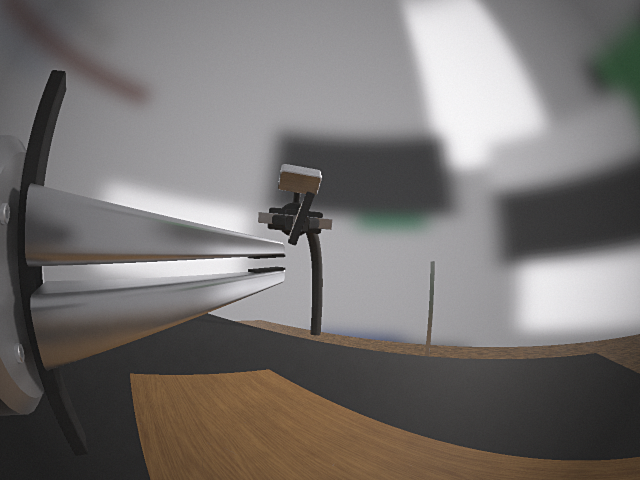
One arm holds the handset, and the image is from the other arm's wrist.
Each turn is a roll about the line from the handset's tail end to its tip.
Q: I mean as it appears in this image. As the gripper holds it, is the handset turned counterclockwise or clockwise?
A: Clockwise
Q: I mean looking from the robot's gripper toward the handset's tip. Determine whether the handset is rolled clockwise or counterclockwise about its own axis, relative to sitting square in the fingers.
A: Counterclockwise
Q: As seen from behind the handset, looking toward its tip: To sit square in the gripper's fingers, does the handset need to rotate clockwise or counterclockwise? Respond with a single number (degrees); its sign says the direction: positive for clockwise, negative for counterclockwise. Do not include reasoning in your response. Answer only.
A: 15
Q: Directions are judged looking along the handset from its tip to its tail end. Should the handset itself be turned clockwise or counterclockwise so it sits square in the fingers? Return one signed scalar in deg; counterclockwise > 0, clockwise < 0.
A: 15
